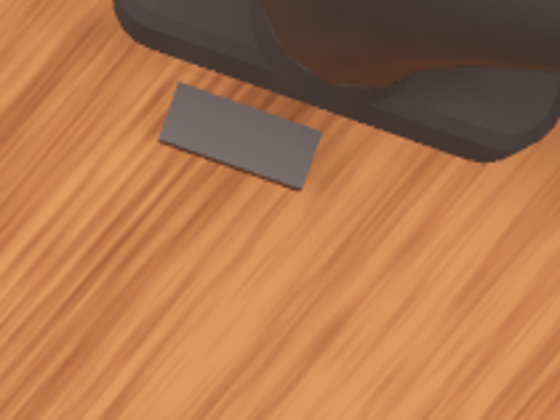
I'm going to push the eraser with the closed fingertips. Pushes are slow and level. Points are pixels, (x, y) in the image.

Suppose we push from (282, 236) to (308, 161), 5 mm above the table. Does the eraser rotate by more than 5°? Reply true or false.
true
